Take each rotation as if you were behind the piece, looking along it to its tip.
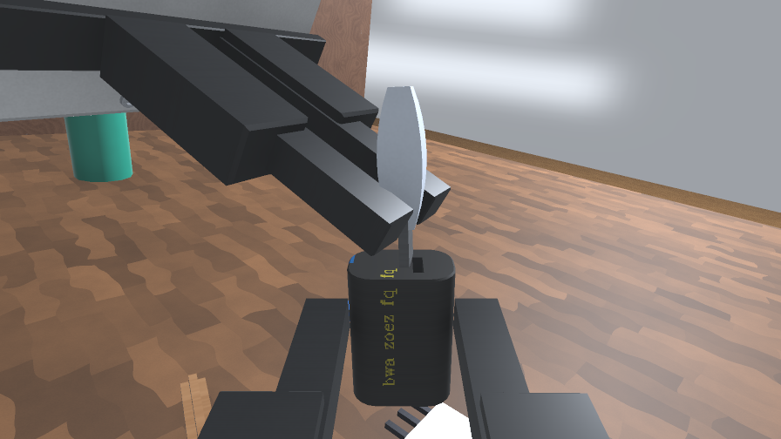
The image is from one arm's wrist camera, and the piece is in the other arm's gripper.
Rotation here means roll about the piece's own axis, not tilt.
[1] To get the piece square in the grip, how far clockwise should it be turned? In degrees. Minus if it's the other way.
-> 20
